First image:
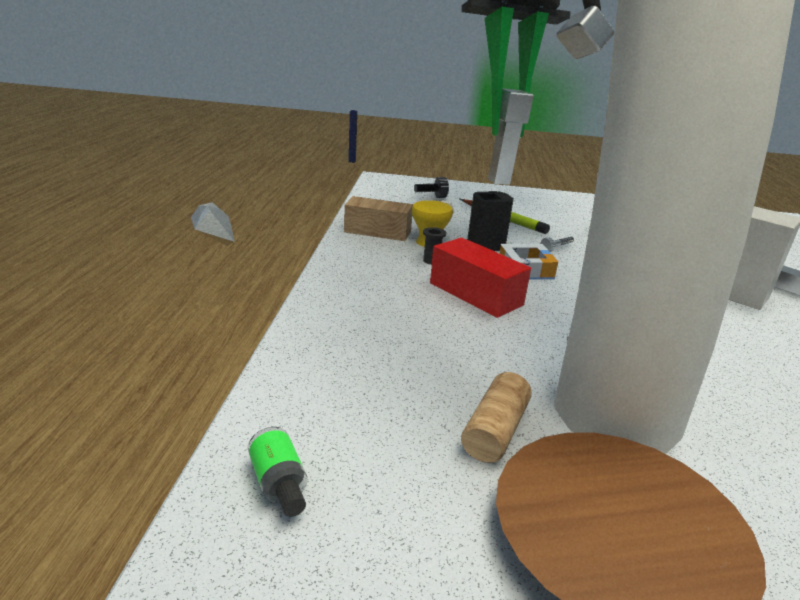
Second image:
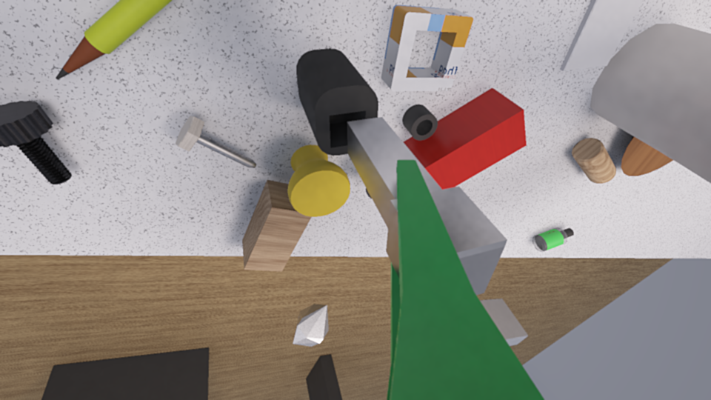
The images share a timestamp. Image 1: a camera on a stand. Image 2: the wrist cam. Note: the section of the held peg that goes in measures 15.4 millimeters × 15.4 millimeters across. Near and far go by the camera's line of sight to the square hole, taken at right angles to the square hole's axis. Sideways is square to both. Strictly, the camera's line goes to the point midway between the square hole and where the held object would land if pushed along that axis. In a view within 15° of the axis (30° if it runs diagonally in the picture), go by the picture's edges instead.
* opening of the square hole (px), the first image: (489, 196)
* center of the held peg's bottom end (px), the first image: (498, 181)
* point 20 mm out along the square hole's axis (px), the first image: (492, 175)
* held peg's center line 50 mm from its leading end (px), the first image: (510, 125)
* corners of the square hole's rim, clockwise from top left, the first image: (477, 193), (494, 193), (502, 199), (484, 199)
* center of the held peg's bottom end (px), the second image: (364, 135)
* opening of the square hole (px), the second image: (347, 129)
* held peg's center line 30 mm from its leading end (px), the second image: (390, 174)
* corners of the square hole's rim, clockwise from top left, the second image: (329, 115), (365, 110), (364, 142), (330, 148)
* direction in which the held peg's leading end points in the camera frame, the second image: [-0.29, -0.62, 0.73]
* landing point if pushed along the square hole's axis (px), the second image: (354, 119)
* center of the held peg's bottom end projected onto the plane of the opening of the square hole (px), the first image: (496, 197)

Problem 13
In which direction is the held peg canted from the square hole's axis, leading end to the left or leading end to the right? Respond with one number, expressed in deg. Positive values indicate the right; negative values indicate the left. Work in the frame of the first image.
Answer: -2.6

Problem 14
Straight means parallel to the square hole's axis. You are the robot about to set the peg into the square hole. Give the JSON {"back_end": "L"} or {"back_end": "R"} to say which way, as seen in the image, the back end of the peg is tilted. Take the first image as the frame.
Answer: {"back_end": "R"}

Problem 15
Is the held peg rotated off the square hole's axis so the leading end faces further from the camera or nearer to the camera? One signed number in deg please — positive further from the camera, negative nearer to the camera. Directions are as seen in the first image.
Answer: -1.5

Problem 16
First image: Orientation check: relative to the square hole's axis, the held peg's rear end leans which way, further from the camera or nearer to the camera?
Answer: further

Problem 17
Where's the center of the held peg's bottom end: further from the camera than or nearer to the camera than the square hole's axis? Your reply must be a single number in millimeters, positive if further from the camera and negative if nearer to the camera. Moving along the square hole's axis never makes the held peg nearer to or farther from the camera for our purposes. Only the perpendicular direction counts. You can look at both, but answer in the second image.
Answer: -3
